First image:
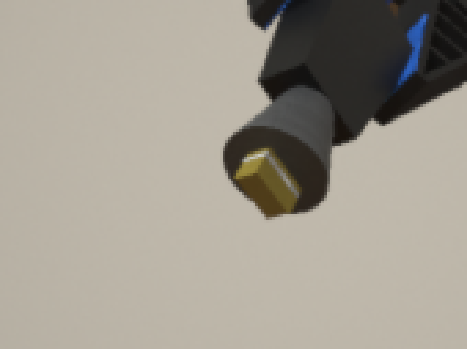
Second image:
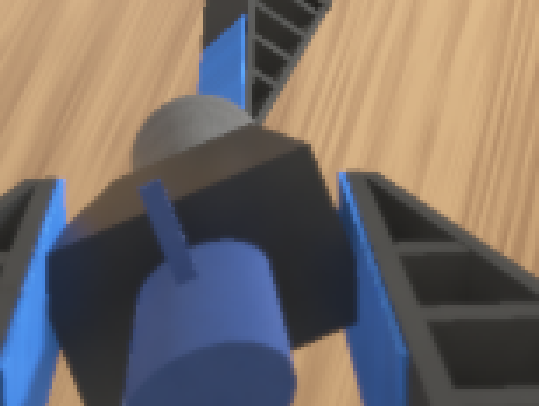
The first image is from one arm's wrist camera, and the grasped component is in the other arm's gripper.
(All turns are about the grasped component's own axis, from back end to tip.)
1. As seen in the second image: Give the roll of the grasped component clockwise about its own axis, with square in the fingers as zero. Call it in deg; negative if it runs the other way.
-21
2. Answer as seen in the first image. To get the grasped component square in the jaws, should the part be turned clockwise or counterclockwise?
counterclockwise
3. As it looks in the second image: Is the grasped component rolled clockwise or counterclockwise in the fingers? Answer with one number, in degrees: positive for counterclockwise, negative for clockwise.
21
